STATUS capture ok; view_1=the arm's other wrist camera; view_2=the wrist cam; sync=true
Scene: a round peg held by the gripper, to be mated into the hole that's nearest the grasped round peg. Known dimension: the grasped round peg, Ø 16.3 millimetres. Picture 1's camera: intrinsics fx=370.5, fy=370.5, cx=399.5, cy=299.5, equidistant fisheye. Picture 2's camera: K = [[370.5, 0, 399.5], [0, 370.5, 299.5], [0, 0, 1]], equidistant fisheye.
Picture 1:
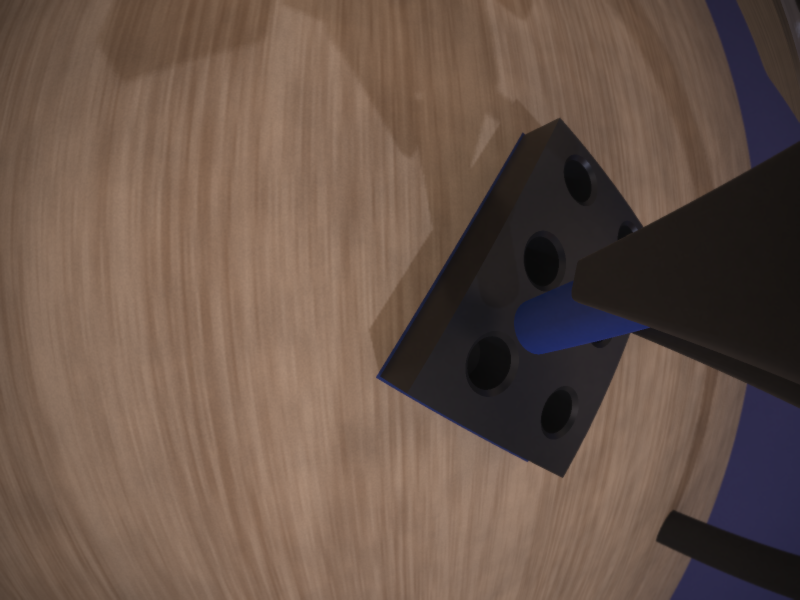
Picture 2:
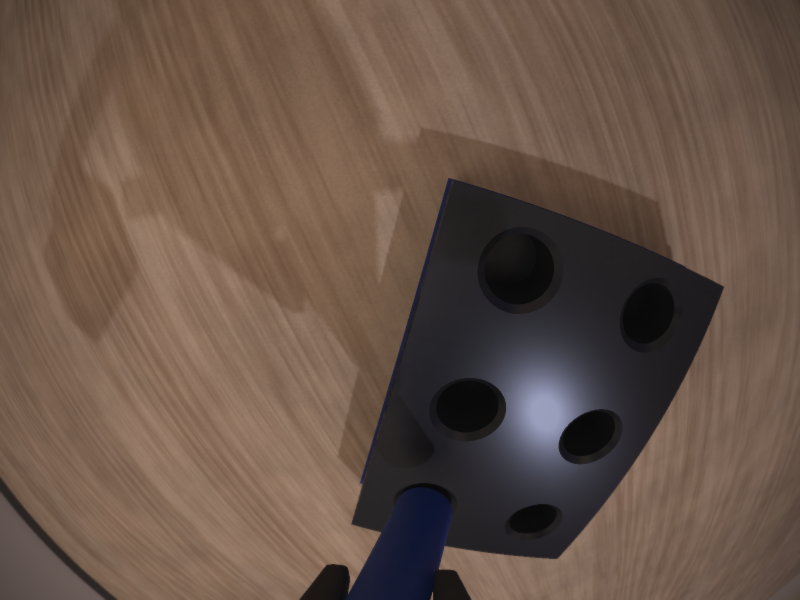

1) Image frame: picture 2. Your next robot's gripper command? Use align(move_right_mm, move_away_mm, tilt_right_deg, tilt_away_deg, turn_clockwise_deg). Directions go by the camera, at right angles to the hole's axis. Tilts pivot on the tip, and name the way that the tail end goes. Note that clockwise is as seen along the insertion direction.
align(0.2, 13.9, 8, 14, 0)
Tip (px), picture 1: (536, 326)
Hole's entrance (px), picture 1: (493, 364)
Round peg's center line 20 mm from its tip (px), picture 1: (584, 310)
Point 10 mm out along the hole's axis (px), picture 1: (513, 369)
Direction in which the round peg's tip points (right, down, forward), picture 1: [-0.31, 0.25, 0.92]
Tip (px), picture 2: (423, 510)
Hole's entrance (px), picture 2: (425, 504)
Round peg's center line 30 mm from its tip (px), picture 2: (397, 581)
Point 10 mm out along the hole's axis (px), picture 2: (423, 526)
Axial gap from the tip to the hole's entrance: 14.7 mm
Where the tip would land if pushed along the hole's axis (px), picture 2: (426, 476)
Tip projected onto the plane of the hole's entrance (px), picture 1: (505, 323)
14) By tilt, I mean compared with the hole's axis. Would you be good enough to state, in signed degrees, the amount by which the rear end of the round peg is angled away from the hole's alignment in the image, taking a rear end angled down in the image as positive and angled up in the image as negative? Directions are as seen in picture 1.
-14.8°
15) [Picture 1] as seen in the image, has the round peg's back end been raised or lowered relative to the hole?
it's been raised.
